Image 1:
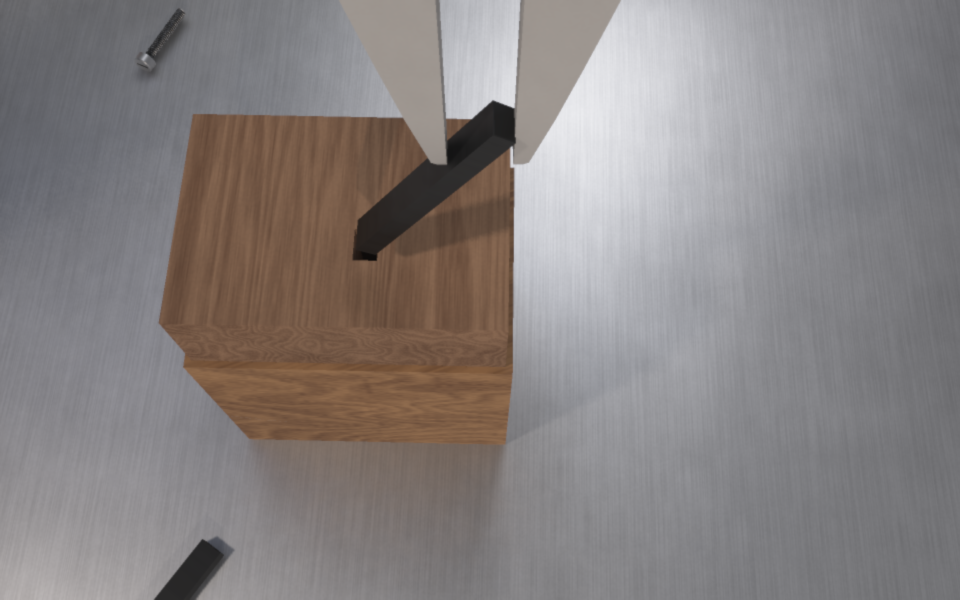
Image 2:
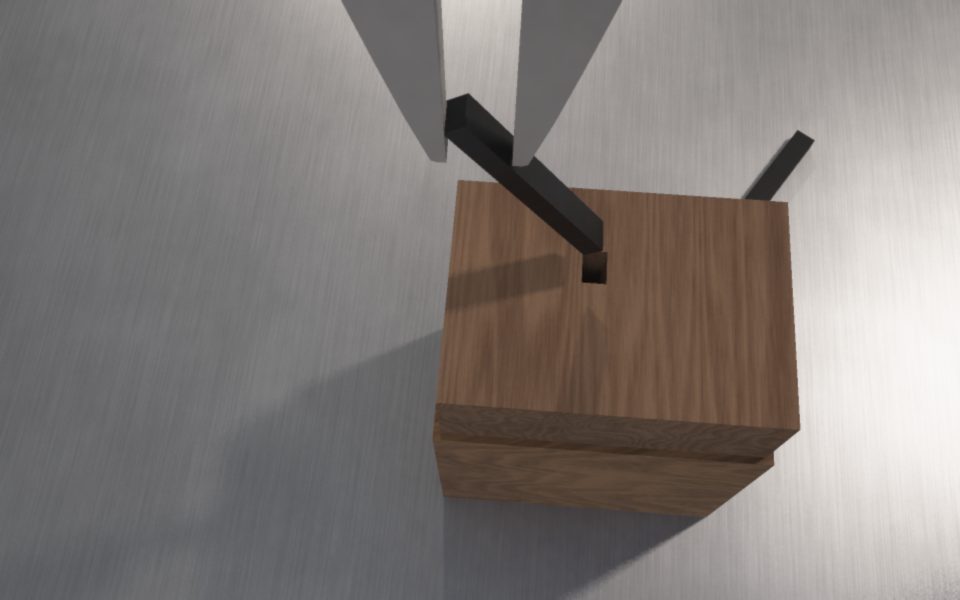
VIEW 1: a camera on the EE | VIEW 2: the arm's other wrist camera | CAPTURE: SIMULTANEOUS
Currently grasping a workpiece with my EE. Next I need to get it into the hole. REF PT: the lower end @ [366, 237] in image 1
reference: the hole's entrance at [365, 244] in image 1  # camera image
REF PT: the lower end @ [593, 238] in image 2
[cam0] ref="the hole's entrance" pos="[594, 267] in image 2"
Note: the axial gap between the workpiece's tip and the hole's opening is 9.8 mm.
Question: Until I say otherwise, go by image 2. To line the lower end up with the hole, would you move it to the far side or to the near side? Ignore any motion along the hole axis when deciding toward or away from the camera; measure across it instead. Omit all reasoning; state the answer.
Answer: Near side
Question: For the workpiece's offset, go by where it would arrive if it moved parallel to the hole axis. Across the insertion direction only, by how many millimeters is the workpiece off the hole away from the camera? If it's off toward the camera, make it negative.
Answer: +2.6 mm
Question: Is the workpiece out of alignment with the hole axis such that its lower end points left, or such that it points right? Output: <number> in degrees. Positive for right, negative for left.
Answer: 32
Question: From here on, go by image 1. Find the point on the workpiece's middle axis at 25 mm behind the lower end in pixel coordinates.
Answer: [417, 194]
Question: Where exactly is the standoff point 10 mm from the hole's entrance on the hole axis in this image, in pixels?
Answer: [361, 226]
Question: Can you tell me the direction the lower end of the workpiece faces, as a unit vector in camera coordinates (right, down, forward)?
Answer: [-0.54, 0.32, 0.78]
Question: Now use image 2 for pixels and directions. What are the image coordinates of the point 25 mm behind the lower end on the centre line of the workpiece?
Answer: [542, 191]
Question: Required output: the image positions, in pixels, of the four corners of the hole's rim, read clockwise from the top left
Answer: [582, 250], [607, 252], [606, 284], [581, 282]
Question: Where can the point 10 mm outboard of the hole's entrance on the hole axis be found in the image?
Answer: [599, 249]
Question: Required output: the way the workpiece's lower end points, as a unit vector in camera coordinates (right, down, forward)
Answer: [0.54, 0.35, 0.77]
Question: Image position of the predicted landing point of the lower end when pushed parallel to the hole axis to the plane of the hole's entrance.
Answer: [589, 256]
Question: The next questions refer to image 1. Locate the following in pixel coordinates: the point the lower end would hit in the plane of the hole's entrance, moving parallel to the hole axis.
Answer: [370, 255]
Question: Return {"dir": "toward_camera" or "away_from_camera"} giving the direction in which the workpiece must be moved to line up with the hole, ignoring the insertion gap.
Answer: {"dir": "away_from_camera"}
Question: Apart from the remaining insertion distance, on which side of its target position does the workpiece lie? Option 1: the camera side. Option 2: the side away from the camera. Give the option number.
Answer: 1
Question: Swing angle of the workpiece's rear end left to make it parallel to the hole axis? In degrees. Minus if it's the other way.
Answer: 31
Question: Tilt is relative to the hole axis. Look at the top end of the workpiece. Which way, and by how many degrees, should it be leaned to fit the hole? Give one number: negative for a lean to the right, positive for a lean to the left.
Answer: +31°
